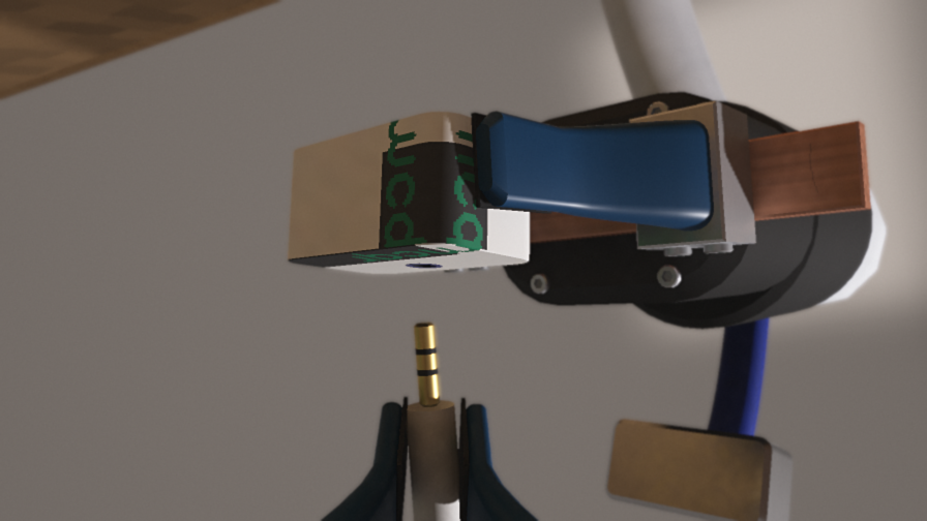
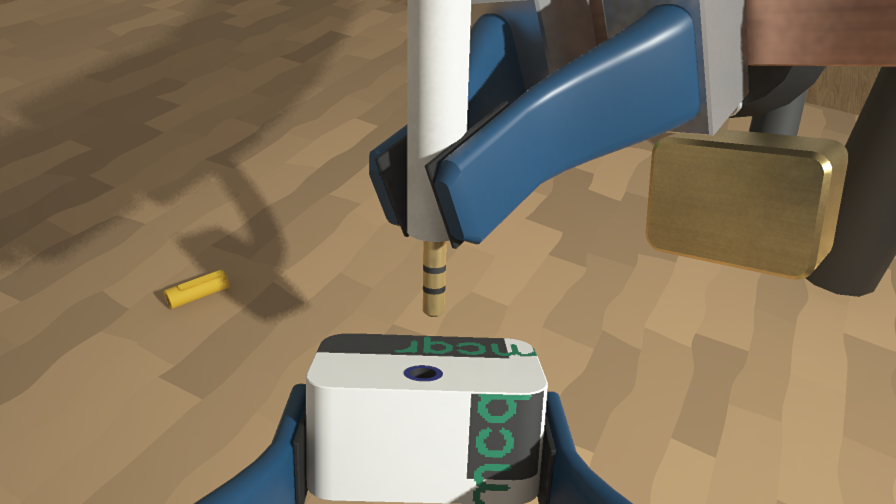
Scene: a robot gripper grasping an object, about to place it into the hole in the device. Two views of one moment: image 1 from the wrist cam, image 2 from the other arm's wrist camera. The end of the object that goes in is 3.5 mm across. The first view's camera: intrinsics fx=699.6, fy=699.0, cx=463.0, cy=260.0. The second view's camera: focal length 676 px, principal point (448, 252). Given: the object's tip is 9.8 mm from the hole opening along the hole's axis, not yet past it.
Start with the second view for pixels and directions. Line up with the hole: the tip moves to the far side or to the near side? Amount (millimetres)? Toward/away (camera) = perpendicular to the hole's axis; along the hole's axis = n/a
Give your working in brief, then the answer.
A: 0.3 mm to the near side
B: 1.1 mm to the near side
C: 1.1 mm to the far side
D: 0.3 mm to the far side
The second view: tip at (433, 313), hole at (423, 373)
The first view: tip at (423, 322), hole at (424, 265)
Let g be the gap along the axis, d the offset away from the second view's camera, and s the offset to the right in the second view
s ≈ 1.3 mm
In the second view it looks 9.4 mm out along the axis: 0.92 g + 0.4 d = 9.4
In the first view it looks 0.2 mm across the axis (right is positive): -0.69 d + 0.72 s = 0.2
Solving: g = 9.8 mm, d = 1.1 mm
Final answer: B

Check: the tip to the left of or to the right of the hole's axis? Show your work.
Tip at (433, 313), hole at (423, 373)
Gap along the axis ≈ 9.8 mm
Pushed straight in, it lands at (431, 371)
Its miss has a component of 8.0 px right
Scale that way ≈ 6.21 px/mm
Offset = 8.0 / 6.21 = 1.3 mm
Final answer: right

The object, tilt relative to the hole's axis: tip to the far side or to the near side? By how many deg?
far side, 10 degrees

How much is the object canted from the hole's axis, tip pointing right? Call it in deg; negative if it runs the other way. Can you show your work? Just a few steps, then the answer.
Tip at (433, 313)
30 mm back along its center line: (437, 125)
If it were straight, that would be at (441, 120)
The difference has a component of 4.0 px left
At about 6.92 px/mm, that's 4.0 / 6.92 = 0.6 mm
Its tail end leans asin(0.6 / 30) = 1° that way, so its tip points right
Final answer: 1
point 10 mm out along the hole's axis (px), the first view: (422, 324)
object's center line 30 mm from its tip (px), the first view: (437, 500)
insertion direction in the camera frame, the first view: [0.02, -0.99, 0.13]
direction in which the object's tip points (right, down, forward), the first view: [-0.07, -1.00, -0.01]
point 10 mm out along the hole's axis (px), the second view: (425, 314)
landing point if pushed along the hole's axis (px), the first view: (425, 264)

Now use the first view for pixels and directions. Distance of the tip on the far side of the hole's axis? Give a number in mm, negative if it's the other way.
-1.6

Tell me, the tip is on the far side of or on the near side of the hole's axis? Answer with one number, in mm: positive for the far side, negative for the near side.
-1.6
